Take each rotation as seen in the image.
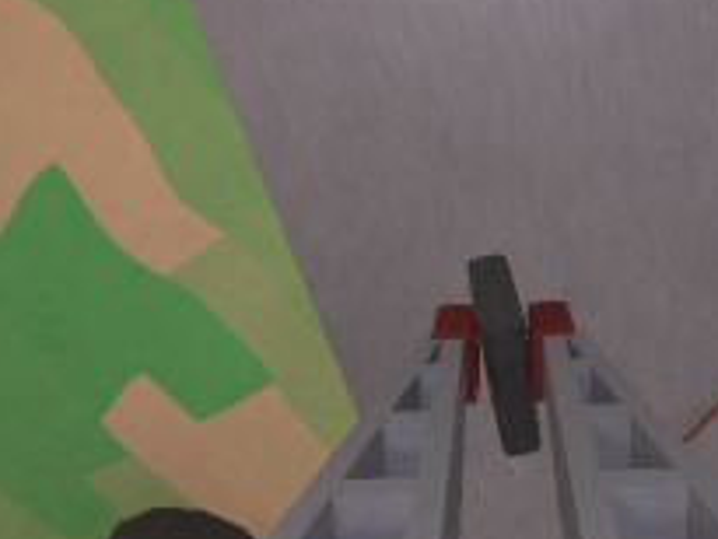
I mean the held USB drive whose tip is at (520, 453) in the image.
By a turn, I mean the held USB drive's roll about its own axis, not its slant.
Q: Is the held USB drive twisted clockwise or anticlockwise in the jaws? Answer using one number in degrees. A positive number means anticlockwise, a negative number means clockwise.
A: 9
